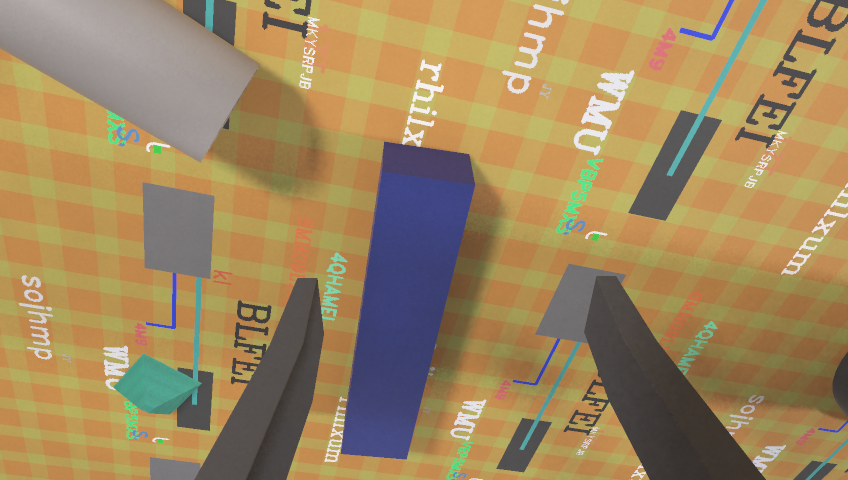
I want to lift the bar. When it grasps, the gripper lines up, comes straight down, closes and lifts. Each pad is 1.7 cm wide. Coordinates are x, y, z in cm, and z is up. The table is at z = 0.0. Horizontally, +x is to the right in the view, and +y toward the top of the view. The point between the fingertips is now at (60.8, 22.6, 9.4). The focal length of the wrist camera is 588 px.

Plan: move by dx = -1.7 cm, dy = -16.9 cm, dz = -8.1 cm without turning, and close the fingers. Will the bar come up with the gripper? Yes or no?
No

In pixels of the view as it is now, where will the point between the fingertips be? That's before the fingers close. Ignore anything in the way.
(401, 457)

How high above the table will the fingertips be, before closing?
1.3 cm

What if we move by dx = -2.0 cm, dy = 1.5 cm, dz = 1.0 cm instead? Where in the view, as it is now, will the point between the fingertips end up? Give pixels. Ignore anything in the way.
(356, 281)

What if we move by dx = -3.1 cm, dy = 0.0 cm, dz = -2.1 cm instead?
(326, 253)

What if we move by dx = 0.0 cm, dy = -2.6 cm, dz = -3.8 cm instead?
(445, 288)

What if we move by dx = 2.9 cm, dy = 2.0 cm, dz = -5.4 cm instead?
(548, 121)
